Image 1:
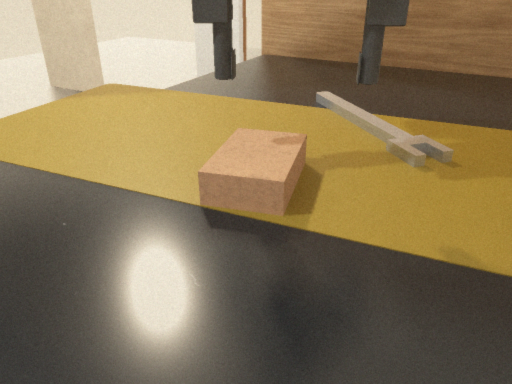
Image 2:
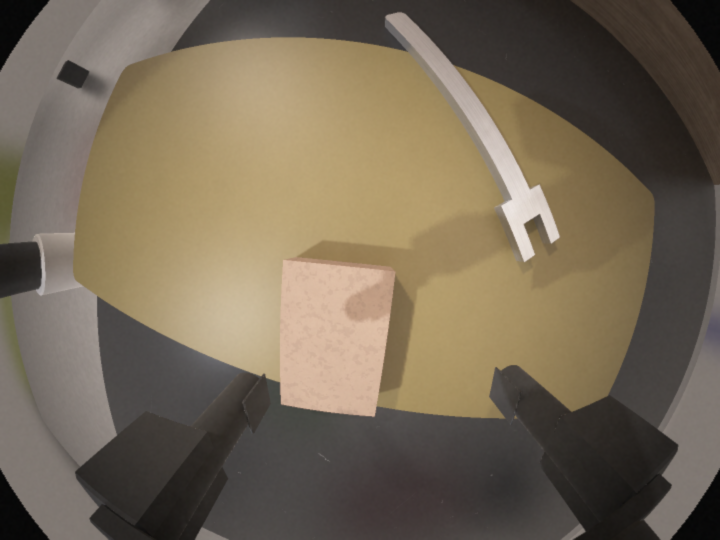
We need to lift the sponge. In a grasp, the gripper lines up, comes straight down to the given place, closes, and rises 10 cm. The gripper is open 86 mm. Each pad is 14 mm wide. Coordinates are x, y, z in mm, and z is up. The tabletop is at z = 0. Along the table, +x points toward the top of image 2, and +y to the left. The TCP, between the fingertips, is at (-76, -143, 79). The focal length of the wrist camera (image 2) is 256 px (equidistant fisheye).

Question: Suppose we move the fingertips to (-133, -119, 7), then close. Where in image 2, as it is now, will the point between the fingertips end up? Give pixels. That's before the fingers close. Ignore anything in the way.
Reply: (340, 402)

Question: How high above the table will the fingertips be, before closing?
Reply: 7 mm

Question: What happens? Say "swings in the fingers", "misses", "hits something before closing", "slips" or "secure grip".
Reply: slips

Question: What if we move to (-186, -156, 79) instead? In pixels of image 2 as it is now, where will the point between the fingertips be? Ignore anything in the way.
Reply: (396, 527)

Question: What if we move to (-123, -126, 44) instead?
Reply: (345, 426)
